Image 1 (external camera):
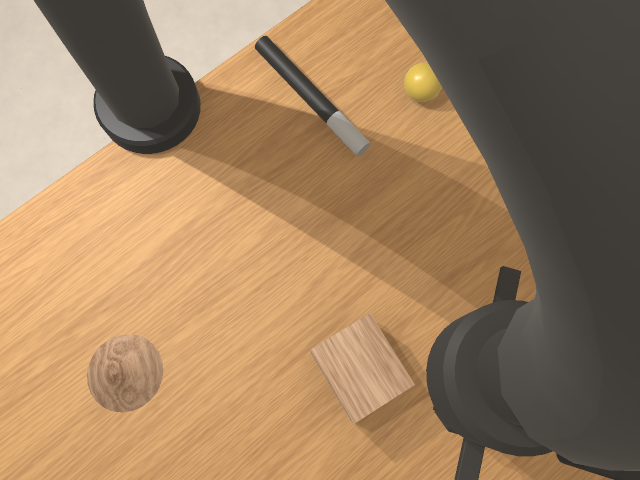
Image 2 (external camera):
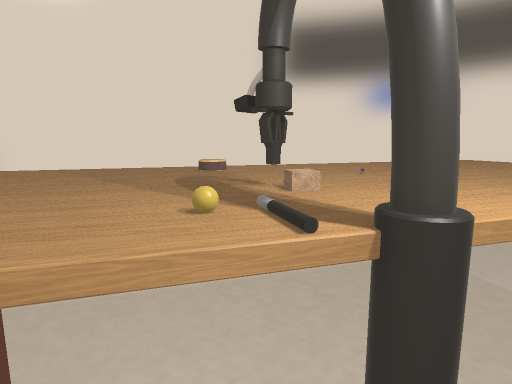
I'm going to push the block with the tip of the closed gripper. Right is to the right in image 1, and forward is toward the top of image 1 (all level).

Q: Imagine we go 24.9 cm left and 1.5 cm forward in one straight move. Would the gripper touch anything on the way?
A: No.
